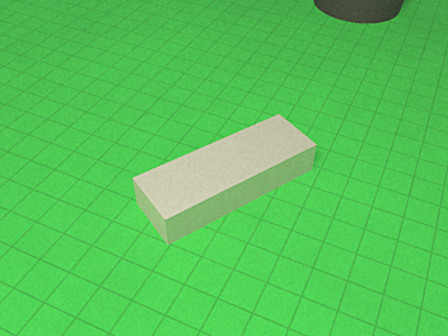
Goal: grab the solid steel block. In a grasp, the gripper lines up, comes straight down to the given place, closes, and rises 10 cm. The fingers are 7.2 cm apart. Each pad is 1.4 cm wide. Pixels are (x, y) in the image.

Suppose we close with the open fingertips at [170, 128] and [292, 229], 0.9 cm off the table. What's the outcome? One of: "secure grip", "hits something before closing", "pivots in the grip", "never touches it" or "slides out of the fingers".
secure grip
